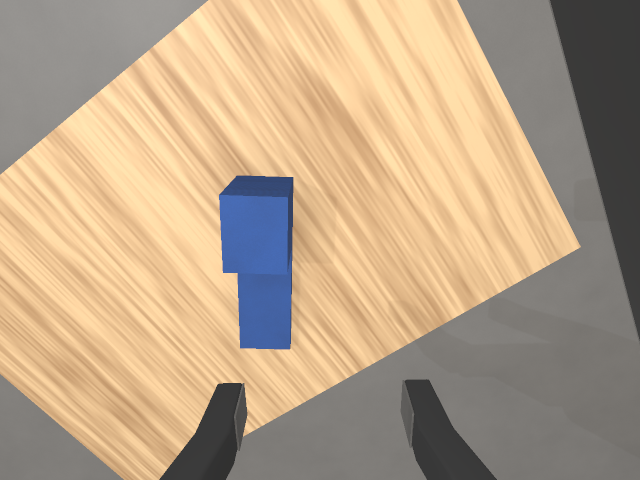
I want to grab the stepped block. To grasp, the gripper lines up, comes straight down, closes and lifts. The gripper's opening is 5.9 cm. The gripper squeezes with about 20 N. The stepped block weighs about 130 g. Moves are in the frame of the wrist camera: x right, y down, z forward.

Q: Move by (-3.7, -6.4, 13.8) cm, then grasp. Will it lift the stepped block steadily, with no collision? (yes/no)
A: yes

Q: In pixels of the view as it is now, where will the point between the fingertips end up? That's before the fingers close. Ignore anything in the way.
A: (270, 234)

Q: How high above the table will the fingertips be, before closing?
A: 0.9 cm

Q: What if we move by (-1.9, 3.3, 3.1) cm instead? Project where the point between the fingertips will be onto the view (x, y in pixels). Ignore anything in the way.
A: (281, 443)

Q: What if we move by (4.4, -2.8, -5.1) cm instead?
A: (496, 363)

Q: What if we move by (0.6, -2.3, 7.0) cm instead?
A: (334, 307)

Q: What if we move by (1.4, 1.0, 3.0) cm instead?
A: (354, 394)
